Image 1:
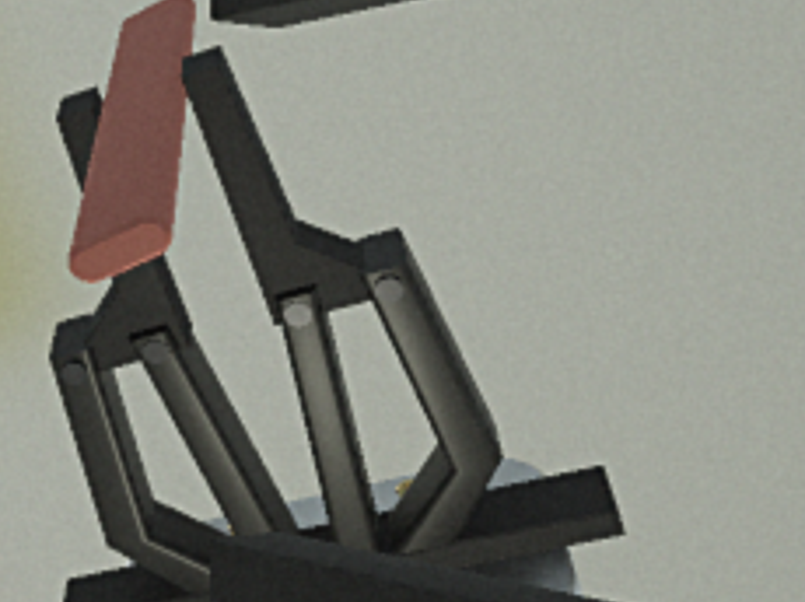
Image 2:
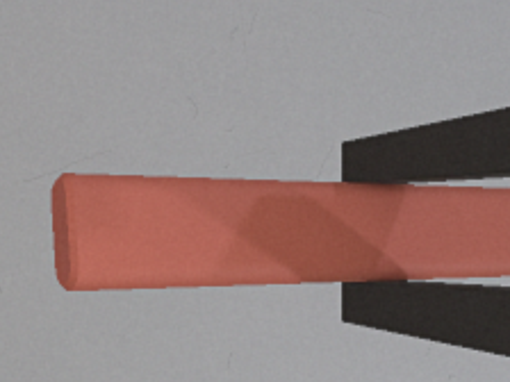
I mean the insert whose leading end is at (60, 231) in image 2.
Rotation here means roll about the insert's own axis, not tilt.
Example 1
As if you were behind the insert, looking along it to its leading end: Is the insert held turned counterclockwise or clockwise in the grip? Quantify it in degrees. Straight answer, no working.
9° clockwise
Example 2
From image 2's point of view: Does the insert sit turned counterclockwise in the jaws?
Yes
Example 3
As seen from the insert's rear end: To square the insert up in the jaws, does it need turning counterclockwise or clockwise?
Counterclockwise
